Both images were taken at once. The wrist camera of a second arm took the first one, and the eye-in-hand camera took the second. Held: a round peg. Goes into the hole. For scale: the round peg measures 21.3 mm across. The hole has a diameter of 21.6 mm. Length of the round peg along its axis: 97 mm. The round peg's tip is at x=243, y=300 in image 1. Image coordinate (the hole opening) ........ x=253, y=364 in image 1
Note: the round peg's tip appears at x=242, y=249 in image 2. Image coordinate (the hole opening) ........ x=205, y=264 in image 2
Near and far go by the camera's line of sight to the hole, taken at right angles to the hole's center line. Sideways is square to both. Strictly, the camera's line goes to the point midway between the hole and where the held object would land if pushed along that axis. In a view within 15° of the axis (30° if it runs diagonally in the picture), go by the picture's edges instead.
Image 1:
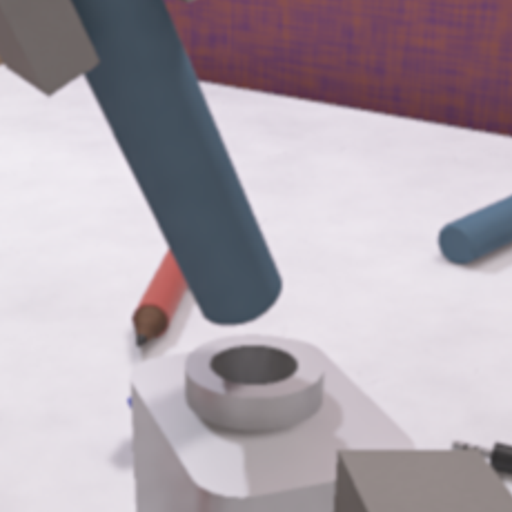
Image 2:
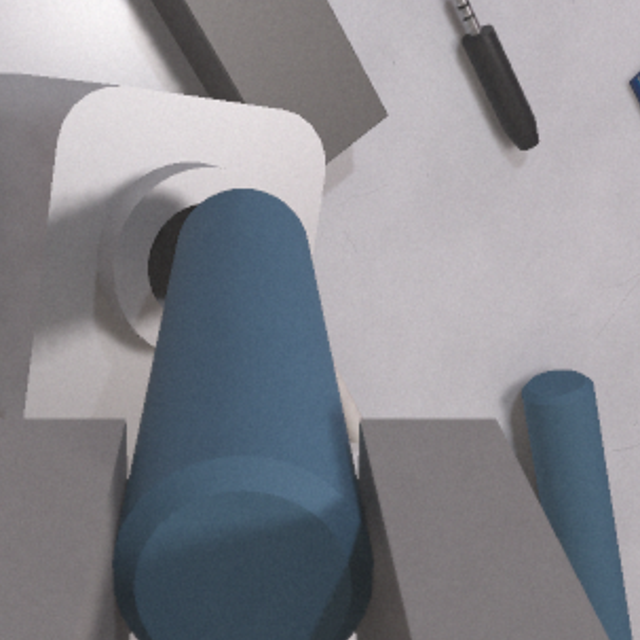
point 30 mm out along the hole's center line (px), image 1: x=254, y=250
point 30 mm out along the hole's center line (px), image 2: x=284, y=299
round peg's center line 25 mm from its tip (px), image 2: x=242, y=299
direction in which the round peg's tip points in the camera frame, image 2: [0.00, -0.29, 0.96]
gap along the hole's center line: 15 mm
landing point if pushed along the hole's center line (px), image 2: x=205, y=235
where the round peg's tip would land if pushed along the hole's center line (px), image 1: x=243, y=356
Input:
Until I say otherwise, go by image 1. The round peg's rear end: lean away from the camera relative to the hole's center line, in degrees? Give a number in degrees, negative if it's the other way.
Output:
-18
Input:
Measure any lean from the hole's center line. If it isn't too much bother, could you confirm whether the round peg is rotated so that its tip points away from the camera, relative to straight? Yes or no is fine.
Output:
Yes
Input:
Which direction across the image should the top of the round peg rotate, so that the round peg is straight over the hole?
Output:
Right
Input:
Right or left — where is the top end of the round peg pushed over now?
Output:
It is pushed over to the left.
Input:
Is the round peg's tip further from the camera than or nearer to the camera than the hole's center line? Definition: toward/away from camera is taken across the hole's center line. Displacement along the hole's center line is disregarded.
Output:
further
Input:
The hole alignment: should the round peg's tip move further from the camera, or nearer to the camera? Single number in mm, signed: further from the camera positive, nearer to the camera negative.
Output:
-4
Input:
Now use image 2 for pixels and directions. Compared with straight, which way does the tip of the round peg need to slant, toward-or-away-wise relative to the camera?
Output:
Toward the camera
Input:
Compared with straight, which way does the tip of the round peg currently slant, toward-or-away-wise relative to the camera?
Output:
Away from the camera
